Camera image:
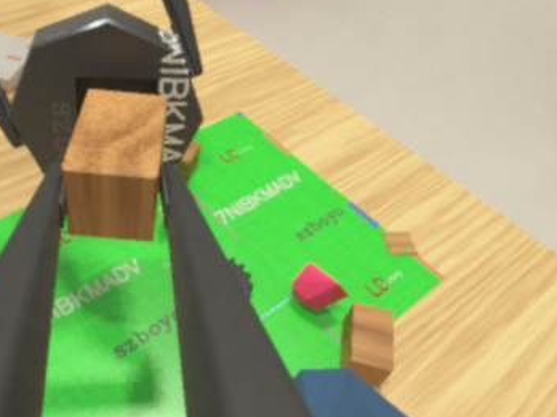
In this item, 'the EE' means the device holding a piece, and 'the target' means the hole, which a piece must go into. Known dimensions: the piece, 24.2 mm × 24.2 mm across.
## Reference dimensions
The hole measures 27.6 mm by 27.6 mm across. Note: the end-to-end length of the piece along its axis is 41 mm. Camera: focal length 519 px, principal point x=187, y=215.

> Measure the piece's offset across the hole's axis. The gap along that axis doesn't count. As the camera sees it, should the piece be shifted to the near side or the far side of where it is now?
the far side
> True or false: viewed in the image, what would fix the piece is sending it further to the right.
False
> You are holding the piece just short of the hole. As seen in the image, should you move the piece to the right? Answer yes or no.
No
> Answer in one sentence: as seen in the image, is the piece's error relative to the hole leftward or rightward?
Its error is rightward.
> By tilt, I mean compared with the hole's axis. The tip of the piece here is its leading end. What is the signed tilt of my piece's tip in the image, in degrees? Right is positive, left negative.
8°
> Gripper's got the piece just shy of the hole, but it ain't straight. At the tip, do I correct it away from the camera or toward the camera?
Away
